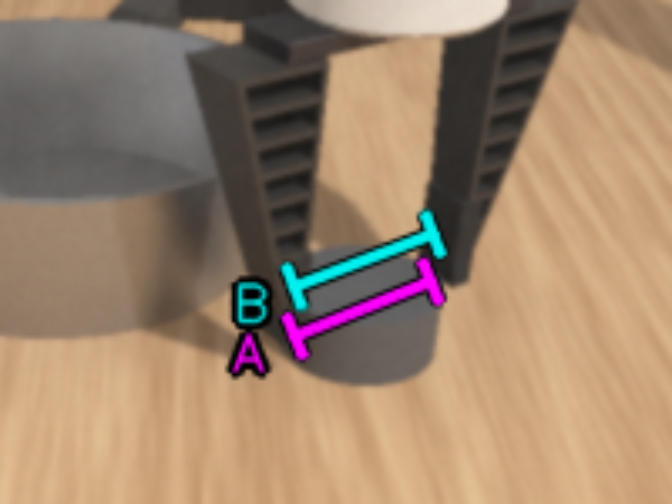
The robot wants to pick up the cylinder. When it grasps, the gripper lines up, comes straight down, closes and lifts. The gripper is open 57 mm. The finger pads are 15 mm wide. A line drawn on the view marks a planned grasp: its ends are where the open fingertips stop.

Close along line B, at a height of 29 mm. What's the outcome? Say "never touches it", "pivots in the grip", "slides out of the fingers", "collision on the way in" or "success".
never touches it
